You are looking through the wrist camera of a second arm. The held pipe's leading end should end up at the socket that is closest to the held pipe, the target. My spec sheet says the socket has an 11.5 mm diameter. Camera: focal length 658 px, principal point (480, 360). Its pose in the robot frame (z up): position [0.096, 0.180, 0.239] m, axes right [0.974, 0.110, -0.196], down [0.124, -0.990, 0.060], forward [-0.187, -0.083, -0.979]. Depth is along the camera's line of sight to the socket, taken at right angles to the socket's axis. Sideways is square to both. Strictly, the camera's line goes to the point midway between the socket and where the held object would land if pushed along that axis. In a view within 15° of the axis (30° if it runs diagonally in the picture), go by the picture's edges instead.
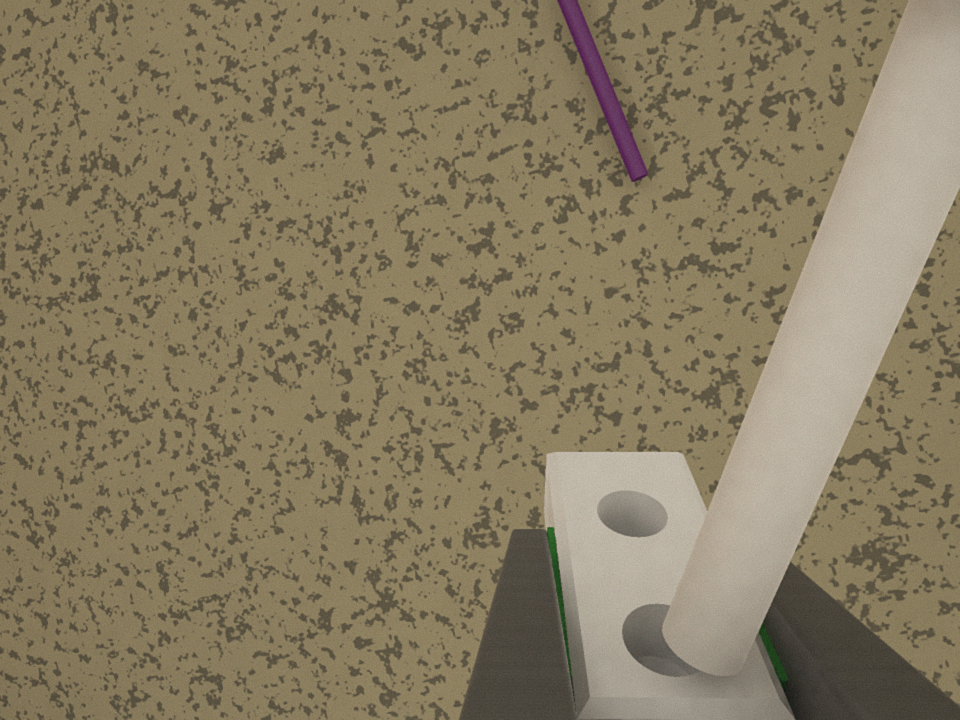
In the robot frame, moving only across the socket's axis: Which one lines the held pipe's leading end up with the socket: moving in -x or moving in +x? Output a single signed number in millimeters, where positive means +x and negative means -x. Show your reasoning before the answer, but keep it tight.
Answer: Move right ≈ -4.4 mm, along [0.98, -0.04, 0.18]
Move away from the camera ≈ 1.9 mm, along [0.18, 0.41, -0.89]
x: -4.4 × 0.98 + 1.9 × 0.18 = -4.0 mm
So: -4.0
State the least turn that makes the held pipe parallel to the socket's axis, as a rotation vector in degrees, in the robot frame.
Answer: [12, -4, 11]
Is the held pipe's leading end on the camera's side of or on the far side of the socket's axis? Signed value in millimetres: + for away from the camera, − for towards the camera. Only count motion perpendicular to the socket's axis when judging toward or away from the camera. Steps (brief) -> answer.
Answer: Tip at (702, 643), socket at (666, 638)
Gap along the axis ≈ 3.2 mm
Pushed straight in, it lands at (698, 660)
Its miss has a component of 11.6 px towards the camera
Scale that way ≈ 6.16 px/mm
Offset = 11.6 / 6.16 = 1.9 mm
So: -1.9
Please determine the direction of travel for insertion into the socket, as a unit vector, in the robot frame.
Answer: [0.04, -0.91, -0.41]
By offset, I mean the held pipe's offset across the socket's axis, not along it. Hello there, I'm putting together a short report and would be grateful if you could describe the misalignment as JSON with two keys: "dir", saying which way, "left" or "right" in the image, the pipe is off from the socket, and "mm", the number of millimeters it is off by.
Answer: {"dir": "right", "mm": 4.4}
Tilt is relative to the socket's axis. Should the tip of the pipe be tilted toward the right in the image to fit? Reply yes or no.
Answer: yes
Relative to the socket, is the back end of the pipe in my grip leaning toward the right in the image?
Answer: Yes
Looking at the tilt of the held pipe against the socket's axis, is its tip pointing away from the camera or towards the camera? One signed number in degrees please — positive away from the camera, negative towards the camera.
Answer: -14
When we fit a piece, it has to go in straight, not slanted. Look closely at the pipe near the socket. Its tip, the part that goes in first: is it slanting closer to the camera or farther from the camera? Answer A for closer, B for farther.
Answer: A
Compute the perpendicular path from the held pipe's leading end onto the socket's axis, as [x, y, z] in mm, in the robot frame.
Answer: [-4.0, 1.0, -2.5]
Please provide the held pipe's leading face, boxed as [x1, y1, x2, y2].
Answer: [662, 615, 743, 675]
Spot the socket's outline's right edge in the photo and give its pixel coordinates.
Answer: (711, 652)
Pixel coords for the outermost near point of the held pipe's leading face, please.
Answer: (699, 670)
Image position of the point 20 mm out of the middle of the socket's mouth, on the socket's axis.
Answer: (686, 522)
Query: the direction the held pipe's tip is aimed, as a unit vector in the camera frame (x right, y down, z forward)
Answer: [-0.22, 0.92, 0.32]
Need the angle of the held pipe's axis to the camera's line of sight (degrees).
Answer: 56°
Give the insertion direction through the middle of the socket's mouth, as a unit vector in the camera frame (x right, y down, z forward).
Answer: [0.01, 0.88, 0.47]
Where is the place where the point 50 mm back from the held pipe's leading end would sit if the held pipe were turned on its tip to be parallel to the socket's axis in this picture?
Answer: (781, 266)
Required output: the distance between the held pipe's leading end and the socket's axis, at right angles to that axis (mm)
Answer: 4.8 mm
